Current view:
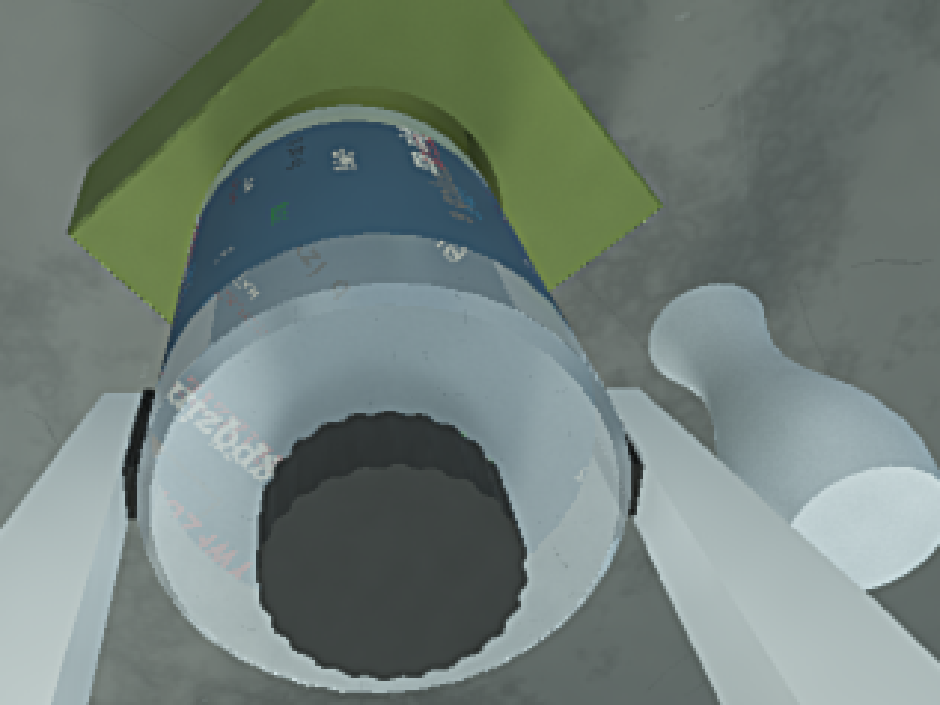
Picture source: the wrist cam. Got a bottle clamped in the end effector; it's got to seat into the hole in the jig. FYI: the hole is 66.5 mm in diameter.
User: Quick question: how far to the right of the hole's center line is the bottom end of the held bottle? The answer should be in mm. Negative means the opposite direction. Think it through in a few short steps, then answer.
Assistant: Leading end at [345, 255], hole at [353, 234]
Gap along the axis ≈ 14.2 mm
Pushed straight in, it lands at [339, 227]
Its miss has a component of 12.6 px left
Scale that way ≈ 4.52 px/mm
Offset = 12.6 / 4.52 = 2.8 mm
=> -2.8

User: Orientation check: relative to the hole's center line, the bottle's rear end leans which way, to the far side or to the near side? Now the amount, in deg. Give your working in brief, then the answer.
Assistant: Leading end at [345, 255]
50 mm back along its center line: [361, 365]
If it were straight, that would be at [376, 385]
The difference has a component of 21.7 px to the near side
At about 5.03 px/mm, that's 21.7 / 5.03 = 4.3 mm
Its rear end leans asin(4.3 / 50) = 5° that way, so its leading end points to the far side
=> 5° to the near side

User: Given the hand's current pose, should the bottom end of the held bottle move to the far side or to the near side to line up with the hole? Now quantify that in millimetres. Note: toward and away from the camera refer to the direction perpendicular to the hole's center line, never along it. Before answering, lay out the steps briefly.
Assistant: Leading end at [345, 255], hole at [353, 234]
Gap along the axis ≈ 14.2 mm
Pushed straight in, it lands at [339, 227]
Its miss has a component of 9.9 px to the near side
Scale that way ≈ 4.09 px/mm
Offset = 9.9 / 4.09 = 2.4 mm
=> 2.4 mm to the far side

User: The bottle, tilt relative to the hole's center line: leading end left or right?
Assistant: right
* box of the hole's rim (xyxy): [205, 87, 502, 360]
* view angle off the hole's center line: 25°
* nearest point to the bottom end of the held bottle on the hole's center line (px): [361, 262]
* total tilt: 5°
